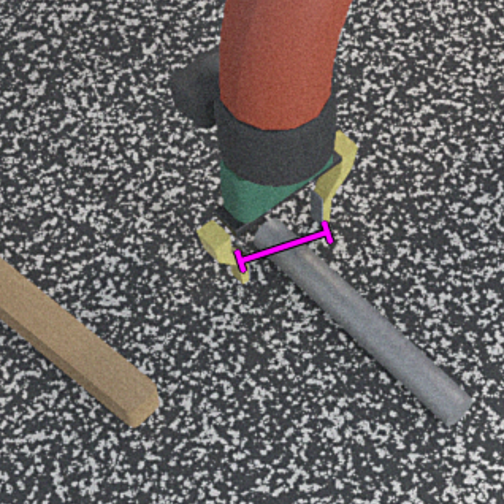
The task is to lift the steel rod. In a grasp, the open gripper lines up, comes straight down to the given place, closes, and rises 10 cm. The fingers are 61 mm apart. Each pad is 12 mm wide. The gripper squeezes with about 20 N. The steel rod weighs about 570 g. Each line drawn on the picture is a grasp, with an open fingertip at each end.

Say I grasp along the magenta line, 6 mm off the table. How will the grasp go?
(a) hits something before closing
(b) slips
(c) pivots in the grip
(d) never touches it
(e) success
c
